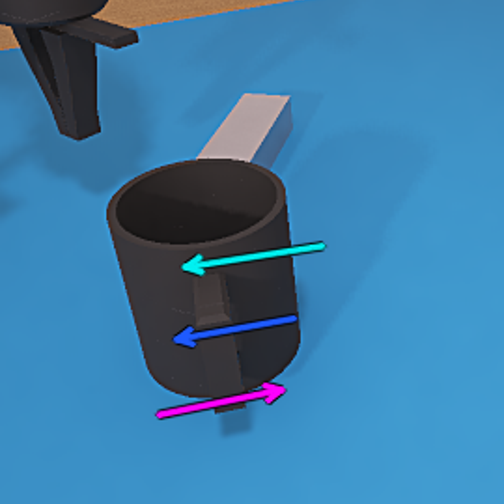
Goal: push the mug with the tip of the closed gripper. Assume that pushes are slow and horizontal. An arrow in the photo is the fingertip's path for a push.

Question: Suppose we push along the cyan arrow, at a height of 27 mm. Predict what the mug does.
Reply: It slides, and turns counterclockwise by about 45° (seen from above).
